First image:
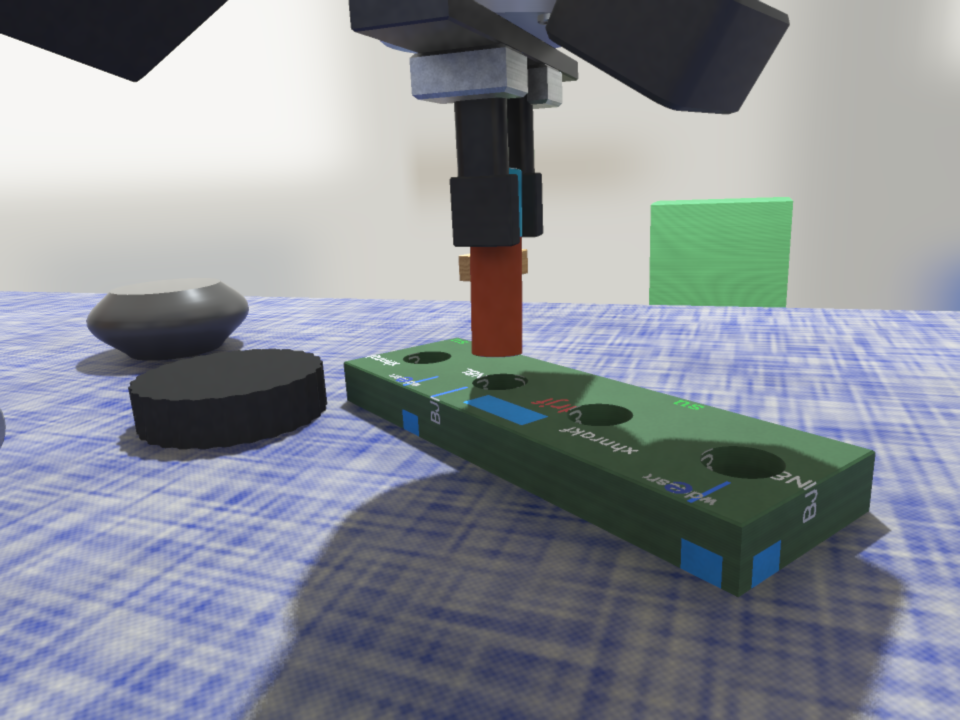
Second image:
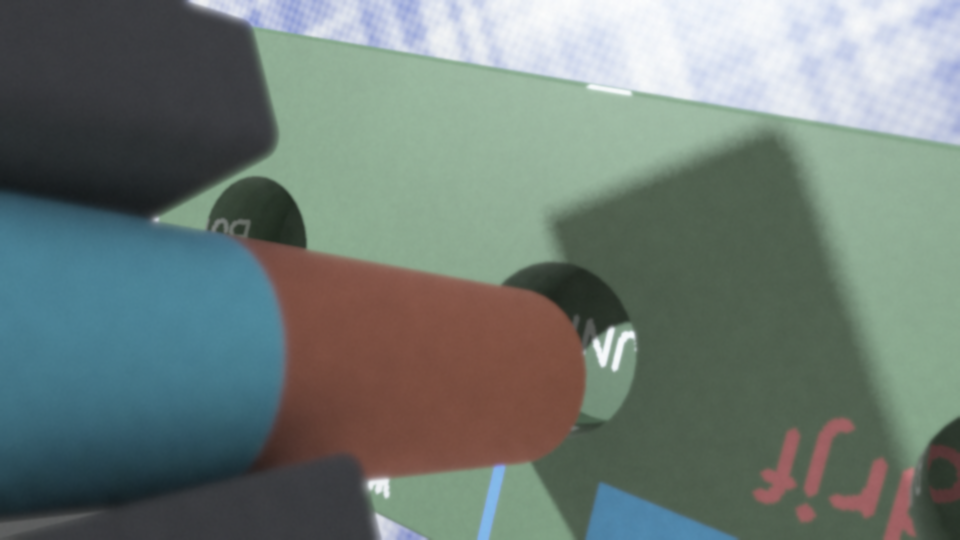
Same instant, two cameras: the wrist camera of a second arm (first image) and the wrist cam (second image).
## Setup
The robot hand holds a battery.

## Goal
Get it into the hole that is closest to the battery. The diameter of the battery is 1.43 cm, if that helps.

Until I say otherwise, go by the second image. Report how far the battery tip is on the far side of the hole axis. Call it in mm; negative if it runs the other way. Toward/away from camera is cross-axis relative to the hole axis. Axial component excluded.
-0.2
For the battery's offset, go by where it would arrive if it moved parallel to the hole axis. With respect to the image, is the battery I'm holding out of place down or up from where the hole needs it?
down
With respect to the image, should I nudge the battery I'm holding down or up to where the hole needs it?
up
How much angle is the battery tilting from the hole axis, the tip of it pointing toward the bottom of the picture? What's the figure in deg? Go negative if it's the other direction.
7
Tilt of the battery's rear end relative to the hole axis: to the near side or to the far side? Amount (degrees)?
far side, 1°
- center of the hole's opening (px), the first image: (500, 381)
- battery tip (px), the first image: (497, 354)
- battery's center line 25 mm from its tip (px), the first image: (496, 264)
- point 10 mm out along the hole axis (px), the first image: (498, 347)
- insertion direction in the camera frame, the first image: [0.05, 0.96, 0.26]
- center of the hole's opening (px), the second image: (552, 349)
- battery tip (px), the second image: (511, 375)
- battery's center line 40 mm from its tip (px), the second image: (54, 358)
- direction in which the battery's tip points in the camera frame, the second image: [0.56, 0.11, 0.82]
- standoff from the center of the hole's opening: 8.5 mm
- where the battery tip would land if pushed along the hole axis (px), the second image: (557, 366)
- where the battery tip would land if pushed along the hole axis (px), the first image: (498, 383)
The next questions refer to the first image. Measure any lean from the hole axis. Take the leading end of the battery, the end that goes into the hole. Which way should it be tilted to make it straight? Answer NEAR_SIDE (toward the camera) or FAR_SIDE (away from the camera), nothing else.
FAR_SIDE
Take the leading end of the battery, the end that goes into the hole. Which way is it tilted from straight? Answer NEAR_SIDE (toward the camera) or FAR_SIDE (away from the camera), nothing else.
NEAR_SIDE
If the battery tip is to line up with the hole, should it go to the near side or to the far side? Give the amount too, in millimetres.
far side, 1.5 mm
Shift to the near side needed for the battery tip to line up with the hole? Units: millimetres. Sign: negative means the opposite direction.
-1.5
